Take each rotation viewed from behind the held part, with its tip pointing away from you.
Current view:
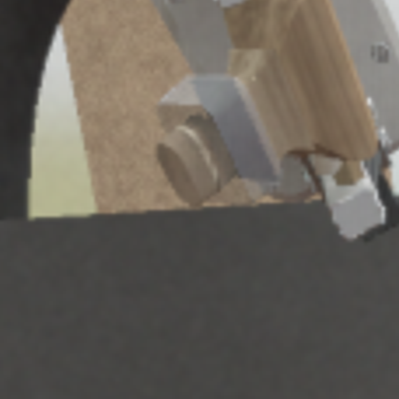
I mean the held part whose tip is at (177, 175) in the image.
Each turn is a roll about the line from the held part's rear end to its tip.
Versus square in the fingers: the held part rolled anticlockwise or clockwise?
anticlockwise
